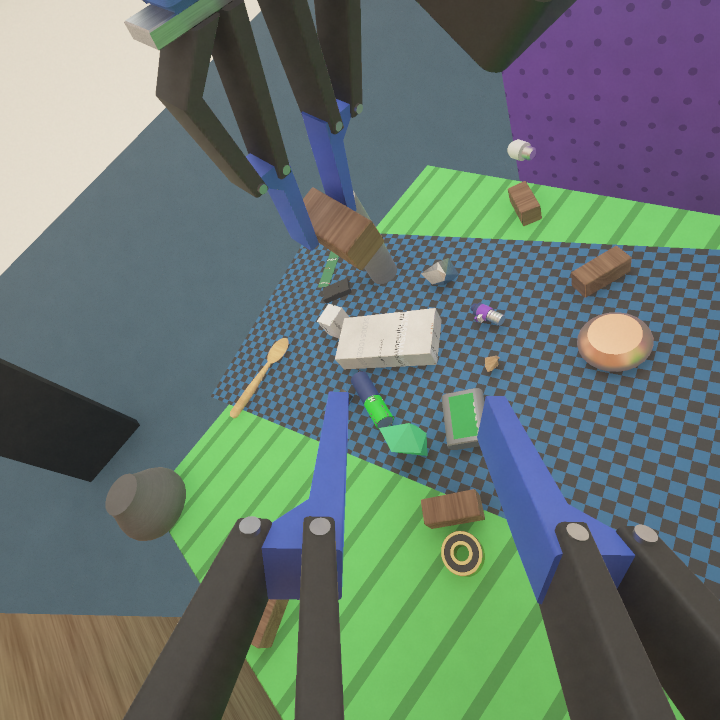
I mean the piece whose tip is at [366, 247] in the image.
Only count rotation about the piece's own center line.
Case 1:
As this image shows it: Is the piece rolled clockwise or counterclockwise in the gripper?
Counterclockwise
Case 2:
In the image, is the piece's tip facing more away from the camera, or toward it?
Toward
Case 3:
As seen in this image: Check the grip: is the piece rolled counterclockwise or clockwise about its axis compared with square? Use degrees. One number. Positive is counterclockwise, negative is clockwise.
17
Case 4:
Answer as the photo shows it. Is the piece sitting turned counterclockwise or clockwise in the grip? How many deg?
Counterclockwise, 17 degrees
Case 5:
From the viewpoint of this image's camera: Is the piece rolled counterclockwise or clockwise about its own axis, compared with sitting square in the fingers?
Counterclockwise
